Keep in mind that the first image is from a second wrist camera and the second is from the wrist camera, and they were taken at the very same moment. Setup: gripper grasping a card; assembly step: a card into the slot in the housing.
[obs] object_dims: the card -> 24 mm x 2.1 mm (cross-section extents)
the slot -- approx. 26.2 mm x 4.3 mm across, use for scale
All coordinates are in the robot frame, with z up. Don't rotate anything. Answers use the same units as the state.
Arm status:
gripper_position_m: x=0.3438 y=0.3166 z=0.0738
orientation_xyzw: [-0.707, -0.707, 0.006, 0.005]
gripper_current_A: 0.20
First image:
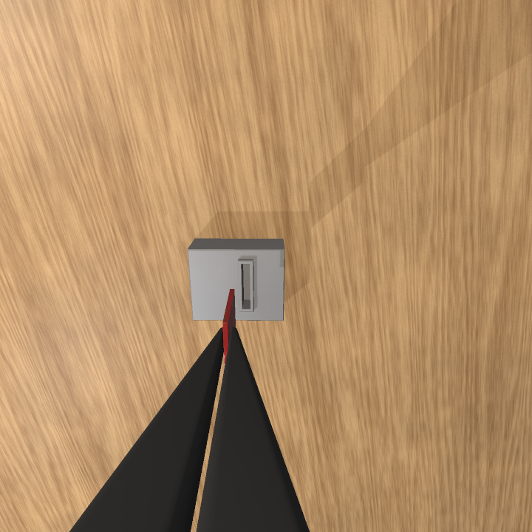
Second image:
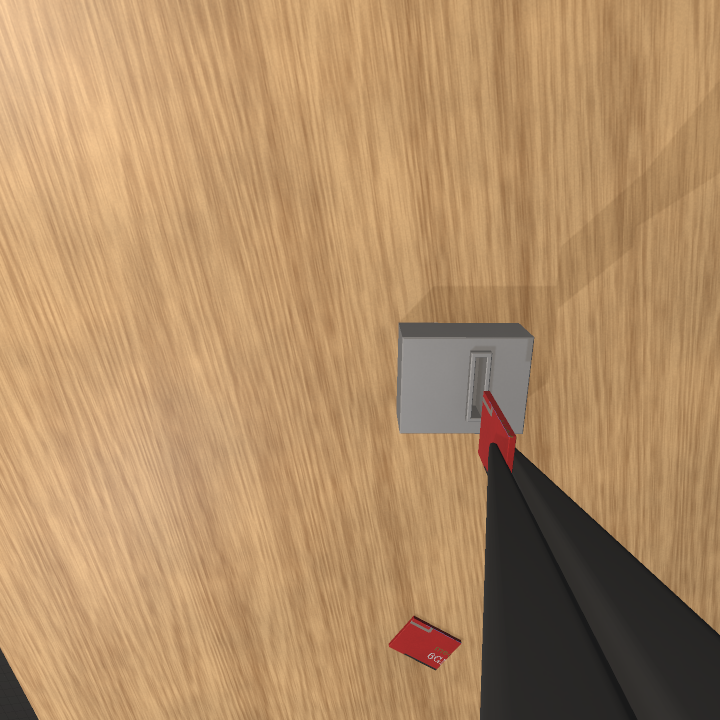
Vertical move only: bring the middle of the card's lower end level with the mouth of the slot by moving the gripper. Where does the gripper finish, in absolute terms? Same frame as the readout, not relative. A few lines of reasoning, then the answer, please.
Now at x=0.3438 y=0.3166 z=0.0738
Move by x=0.0000 y=0.0000 z=-0.0286
x: 0.3438 + 0.0000 = 0.3438
y: 0.3166 + 0.0000 = 0.3166
z: 0.0738 - 0.0286 = 0.0452
So: x=0.3438 y=0.3166 z=0.0452
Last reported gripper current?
0.20 A
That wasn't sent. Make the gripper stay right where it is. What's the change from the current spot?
x=0.0000 y=0.0000 z=0.0000
